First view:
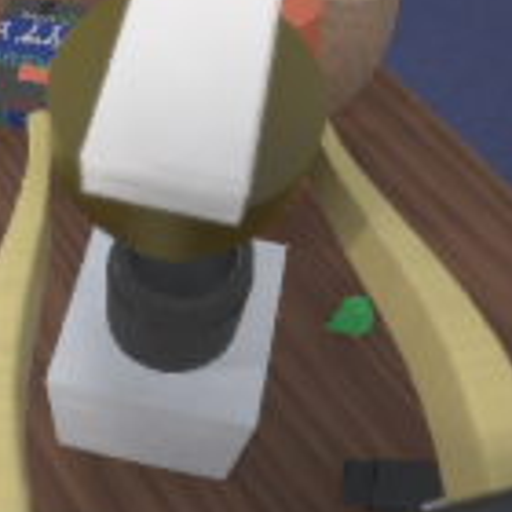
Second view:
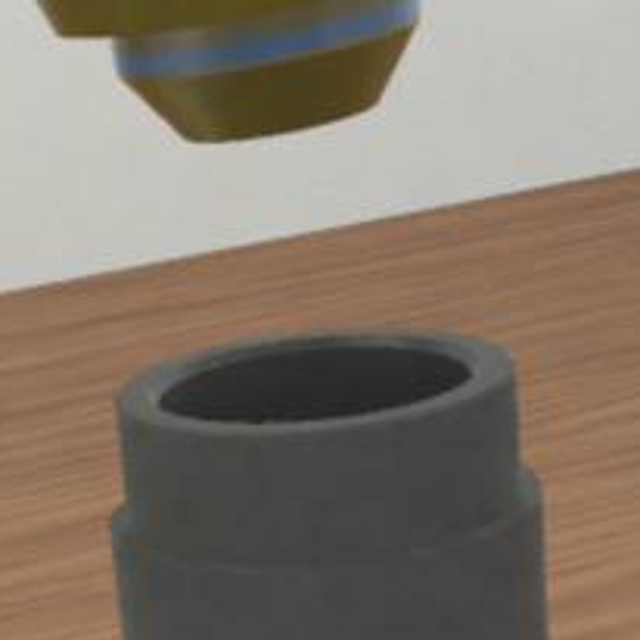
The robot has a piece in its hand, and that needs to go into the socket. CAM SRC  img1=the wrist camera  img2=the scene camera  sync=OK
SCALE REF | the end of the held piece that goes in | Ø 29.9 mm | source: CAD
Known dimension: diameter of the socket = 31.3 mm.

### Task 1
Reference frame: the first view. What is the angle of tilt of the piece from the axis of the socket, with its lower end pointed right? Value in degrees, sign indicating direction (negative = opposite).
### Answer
-1
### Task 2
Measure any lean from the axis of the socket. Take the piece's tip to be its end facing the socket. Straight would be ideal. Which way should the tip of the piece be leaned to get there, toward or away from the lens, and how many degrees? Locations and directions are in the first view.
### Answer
Toward the lens, 5°
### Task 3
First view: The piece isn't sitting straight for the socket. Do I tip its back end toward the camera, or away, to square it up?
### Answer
Away
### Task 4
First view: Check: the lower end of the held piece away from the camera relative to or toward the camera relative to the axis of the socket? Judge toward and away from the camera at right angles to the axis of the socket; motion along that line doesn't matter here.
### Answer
Toward
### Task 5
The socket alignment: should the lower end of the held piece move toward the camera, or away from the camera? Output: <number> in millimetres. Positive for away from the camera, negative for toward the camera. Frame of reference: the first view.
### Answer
3
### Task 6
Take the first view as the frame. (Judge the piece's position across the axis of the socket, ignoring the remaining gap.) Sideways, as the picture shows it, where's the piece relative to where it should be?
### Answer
Too far left
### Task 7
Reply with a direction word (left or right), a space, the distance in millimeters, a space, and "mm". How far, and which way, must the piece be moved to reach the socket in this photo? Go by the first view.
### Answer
right 5 mm
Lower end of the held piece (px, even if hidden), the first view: [170, 207]
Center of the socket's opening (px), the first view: [184, 246]
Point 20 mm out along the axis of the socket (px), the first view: [190, 210]
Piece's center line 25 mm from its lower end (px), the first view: [177, 160]
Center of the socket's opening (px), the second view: [313, 376]
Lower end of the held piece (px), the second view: [281, 119]
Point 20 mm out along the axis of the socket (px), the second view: [296, 171]
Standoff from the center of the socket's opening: 24 mm
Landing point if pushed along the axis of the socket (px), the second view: [302, 363]
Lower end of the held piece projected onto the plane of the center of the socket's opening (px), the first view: [165, 251]
